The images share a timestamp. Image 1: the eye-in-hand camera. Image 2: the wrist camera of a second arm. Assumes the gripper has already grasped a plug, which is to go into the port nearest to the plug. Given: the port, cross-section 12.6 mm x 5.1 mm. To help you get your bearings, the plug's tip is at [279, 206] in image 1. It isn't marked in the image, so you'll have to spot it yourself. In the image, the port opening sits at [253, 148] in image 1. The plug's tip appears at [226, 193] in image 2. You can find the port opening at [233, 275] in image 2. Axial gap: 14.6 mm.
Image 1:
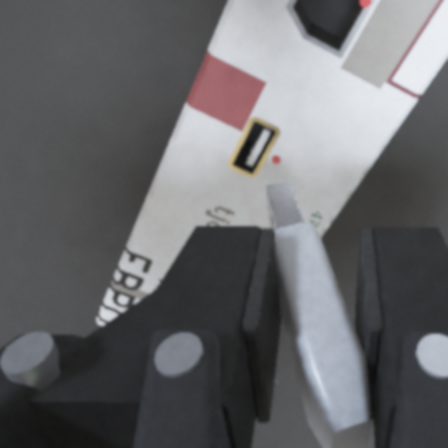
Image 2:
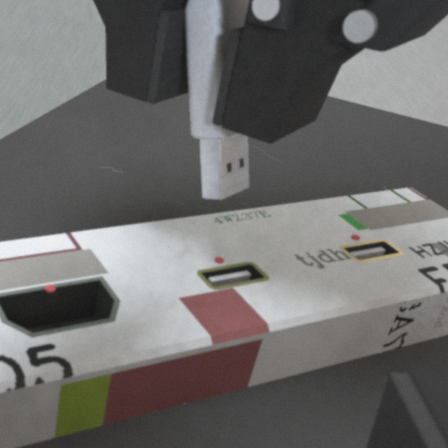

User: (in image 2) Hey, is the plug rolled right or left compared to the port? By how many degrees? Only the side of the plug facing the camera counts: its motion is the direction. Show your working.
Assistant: Across its tip, its midline runs from [216, 192] to [236, 193]
Matched to the port, that would run from [219, 191] to [232, 194]
So it's rolled about 28° right
=> 28 degrees right

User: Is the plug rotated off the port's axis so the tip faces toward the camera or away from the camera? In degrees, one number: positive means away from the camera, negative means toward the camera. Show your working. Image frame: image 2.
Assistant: If it were straight, the plug would be seen about 64° from end-on
It's seen about 78° from end-on
Its rear end leans 78 - 64 = 14° away from the camera, so its tip points toward the camera
=> -14

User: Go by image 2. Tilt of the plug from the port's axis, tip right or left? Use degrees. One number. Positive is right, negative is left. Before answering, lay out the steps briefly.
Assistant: Tip at [226, 193]
30 mm back along its center line: [220, 38]
If it were straight, that would be at [262, 44]
The difference has a component of 44.3 px left
At about 5.48 px/mm, that's 44.3 / 5.48 = 8.1 mm
Its rear end leans asin(8.1 / 30) = 16° that way, so its tip points right
=> 16

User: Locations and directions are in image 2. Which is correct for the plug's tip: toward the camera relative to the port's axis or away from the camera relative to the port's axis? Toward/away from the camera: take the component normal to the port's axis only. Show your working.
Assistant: Image 2: tip at [226, 193], port at [233, 275]
Image 1: tip at [279, 206], port at [253, 148]
Let g be the gap along the axis, d the offset away from image 2's camera, and s the offset to the right in image 2
s ≈ -5.4 mm
In image 2 it looks 15.6 mm out along the axis: 0.84 g + 0.54 d + 0.01 s = 15.6
In image 1 it looks 8.2 mm across the axis (right is positive): 0.69 d - 0.73 s = 8.2
Solving: g = 14.7 mm, d = 6.2 mm
=> Away
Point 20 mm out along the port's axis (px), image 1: [231, 206]
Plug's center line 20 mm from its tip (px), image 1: [305, 294]
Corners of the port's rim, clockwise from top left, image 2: [200, 273], [251, 264], [265, 277], [213, 287]
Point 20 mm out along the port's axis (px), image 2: [256, 188]
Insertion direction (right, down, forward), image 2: [-0.12, 0.84, 0.53]
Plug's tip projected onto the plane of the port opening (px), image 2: [211, 253]
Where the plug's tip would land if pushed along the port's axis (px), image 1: [288, 164]
